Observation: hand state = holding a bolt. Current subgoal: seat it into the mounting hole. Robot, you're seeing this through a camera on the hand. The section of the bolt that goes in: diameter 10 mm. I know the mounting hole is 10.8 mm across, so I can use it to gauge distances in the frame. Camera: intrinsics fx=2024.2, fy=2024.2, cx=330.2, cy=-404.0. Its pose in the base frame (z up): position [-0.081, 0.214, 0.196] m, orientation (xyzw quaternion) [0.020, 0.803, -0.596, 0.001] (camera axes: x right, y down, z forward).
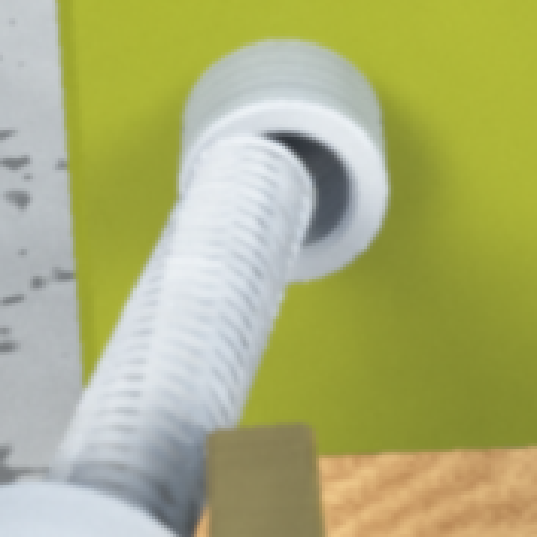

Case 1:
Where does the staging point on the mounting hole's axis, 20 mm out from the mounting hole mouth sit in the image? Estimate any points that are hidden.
(285, 360)
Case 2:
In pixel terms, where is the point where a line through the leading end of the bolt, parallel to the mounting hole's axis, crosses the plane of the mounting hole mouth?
(254, 163)
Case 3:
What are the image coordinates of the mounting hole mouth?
(283, 196)
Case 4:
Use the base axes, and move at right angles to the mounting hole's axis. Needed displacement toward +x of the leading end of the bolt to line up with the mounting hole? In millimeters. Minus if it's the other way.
-2
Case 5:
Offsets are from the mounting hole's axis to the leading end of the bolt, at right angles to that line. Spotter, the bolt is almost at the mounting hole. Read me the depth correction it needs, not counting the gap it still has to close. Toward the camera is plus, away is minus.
-3 mm
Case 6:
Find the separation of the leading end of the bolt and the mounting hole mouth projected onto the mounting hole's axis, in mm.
4 mm
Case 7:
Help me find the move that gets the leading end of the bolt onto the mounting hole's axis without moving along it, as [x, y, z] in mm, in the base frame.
[-2.2, 0.0, -3.1]
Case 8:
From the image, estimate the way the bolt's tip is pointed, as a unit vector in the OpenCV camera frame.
[0.20, -0.27, 0.94]
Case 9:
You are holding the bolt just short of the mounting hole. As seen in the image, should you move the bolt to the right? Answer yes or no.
Yes
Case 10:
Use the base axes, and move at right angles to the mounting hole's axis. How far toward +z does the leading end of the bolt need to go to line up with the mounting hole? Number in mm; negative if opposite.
-3
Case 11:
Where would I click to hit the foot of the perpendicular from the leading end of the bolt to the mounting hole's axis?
(283, 222)
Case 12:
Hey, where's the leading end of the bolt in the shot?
(254, 188)
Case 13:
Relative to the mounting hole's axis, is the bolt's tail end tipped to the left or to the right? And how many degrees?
left, 13°
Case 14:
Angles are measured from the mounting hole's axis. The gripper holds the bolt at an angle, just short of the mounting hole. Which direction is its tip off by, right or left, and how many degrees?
Right, 13 degrees
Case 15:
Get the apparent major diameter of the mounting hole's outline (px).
136 px
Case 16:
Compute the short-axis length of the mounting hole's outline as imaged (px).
118 px
